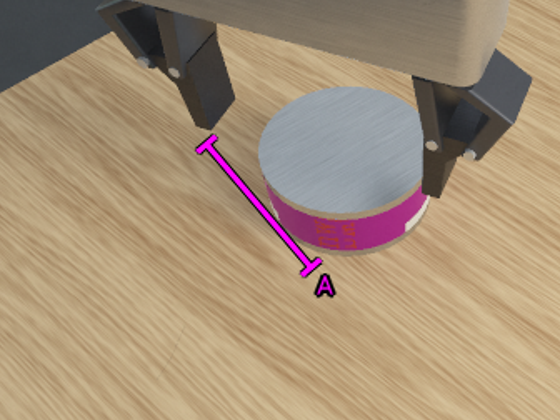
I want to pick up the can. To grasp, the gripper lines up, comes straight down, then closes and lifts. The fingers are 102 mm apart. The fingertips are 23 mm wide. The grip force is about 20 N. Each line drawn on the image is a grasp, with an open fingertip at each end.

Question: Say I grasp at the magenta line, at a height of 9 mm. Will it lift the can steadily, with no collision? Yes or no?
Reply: No
